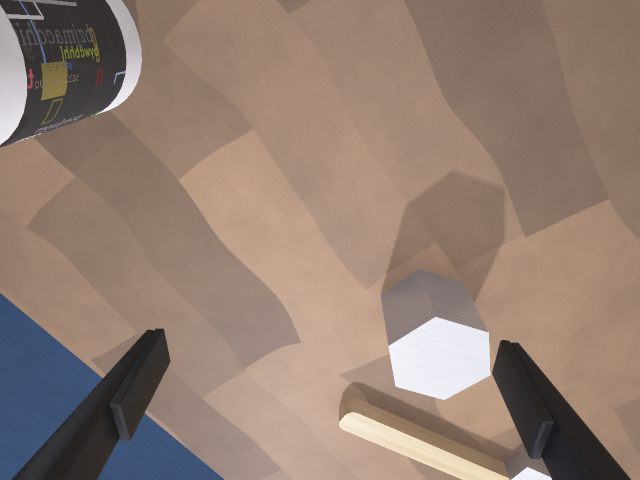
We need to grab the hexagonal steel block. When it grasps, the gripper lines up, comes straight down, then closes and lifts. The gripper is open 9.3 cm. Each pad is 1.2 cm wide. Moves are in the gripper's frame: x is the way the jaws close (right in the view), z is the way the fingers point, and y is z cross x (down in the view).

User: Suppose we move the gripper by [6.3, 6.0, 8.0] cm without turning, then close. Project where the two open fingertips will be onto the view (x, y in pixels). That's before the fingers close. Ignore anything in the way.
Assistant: [362, 334] and [543, 341]

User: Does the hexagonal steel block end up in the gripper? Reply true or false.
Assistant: true

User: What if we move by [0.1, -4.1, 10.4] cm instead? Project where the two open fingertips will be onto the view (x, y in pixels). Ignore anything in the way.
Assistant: [239, 126] and [439, 129]

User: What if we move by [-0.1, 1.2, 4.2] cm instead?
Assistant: [211, 295] and [450, 302]

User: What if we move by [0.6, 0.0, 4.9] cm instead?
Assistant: [229, 260] and [468, 267]

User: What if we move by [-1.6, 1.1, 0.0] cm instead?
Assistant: [120, 370] and [432, 382]

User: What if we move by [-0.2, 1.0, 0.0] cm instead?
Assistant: [167, 371] and [482, 382]

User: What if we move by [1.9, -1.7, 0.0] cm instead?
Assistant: [229, 298] and [584, 309]

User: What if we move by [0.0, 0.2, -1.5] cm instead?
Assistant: [147, 390] and [514, 405]

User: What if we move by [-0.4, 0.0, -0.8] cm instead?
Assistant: [140, 364] and [489, 377]
